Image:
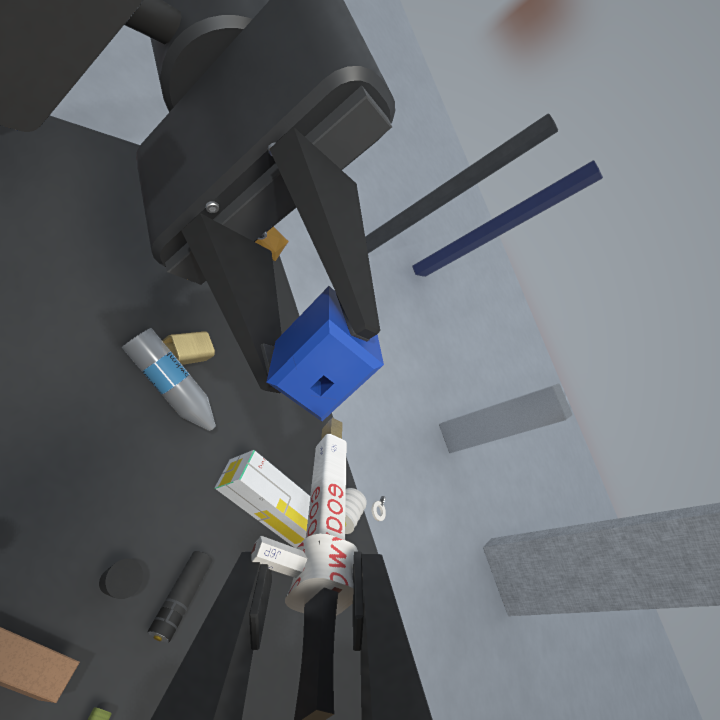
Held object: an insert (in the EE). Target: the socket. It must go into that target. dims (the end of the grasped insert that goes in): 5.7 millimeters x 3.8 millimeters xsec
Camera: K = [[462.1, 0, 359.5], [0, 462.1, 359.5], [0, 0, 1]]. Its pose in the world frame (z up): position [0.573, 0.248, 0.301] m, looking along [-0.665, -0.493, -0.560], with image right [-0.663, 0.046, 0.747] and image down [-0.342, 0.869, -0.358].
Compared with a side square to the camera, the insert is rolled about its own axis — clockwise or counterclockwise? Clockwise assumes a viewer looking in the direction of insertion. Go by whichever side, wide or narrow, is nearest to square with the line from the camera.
Clockwise
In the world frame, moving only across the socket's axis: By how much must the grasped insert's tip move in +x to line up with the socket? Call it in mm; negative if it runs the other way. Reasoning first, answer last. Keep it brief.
Move right ≈ -3.2 mm, along [-0.71, 0.02, 0.70]
Move away from the camera ≈ -7.7 mm, along [-0.60, 0.52, -0.61]
x: -3.2 × -0.71 + -7.7 × -0.6 = 6.9 mm
So: +6.9
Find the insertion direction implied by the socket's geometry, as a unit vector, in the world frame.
[-0.38, -0.85, -0.36]
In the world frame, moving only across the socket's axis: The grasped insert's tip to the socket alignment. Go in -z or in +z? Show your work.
Move right ≈ -3.2 mm, along [-0.71, 0.02, 0.70]
Move away from the camera ≈ -7.7 mm, along [-0.60, 0.52, -0.61]
z: -3.2 × 0.7 + -7.7 × -0.61 = 2.5 mm
So: +z
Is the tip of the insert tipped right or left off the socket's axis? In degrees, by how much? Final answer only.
Right, 3 deg
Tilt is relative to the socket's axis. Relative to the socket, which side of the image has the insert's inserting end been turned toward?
Right
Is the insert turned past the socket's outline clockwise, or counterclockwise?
counterclockwise
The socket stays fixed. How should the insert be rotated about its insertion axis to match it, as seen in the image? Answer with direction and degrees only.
clockwise 11 degrees
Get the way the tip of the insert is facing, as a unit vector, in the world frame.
[-0.35, -0.90, -0.26]
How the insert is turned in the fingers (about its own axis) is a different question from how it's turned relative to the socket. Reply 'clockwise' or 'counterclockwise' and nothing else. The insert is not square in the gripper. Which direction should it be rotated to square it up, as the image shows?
counterclockwise
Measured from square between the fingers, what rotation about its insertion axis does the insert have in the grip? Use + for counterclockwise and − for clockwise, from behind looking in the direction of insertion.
-30°
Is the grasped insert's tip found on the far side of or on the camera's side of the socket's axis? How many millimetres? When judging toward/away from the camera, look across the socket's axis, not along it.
Far side, 7.7 mm
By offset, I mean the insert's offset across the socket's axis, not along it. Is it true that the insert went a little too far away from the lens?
Yes
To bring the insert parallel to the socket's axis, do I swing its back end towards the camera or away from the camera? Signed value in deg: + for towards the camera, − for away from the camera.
+6
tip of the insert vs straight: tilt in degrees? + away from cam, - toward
-6°
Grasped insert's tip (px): (332, 425)
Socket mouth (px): (322, 385)
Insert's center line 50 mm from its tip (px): (321, 585)
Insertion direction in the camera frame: [-0.06, -0.49, 0.87]
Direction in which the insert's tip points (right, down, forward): [-0.01, -0.57, 0.82]
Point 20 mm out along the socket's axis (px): (321, 424)
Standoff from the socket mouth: 10.1 mm
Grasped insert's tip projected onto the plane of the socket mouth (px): (332, 406)
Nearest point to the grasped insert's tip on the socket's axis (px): (321, 404)
